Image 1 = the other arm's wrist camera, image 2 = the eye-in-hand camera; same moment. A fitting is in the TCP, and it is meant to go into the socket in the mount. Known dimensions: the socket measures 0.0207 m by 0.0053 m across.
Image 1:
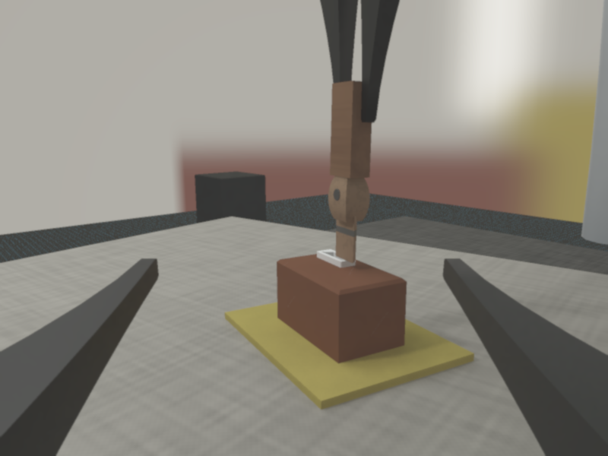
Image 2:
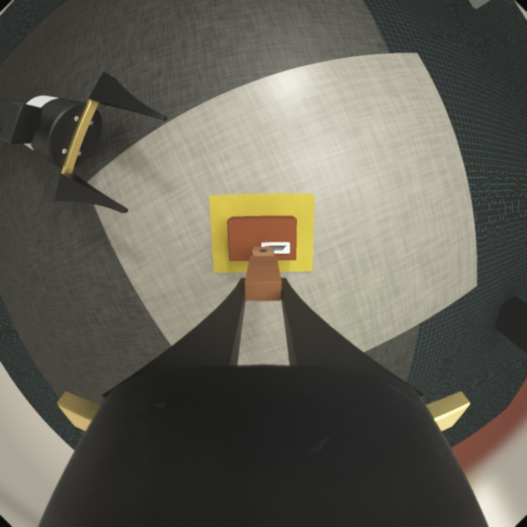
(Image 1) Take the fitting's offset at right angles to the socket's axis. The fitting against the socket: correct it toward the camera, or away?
away

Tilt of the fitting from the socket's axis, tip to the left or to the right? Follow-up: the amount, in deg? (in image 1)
left, 1.1°

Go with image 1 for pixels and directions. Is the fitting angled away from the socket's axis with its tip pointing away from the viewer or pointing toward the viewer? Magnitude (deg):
toward, 0.6°
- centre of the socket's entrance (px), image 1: [335, 255]
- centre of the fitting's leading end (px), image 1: [346, 259]
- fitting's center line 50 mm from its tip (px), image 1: [349, 161]
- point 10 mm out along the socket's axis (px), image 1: [335, 236]
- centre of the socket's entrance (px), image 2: [275, 248]
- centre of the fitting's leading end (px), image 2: [263, 248]
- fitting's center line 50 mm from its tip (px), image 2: [263, 267]
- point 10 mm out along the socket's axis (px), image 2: [276, 250]
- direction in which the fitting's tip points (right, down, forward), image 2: [0.00, -0.32, 0.95]
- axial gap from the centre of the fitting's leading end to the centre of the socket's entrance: 0.3 mm
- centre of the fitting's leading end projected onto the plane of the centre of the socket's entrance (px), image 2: [263, 248]
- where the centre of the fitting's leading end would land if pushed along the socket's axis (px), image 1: [346, 260]
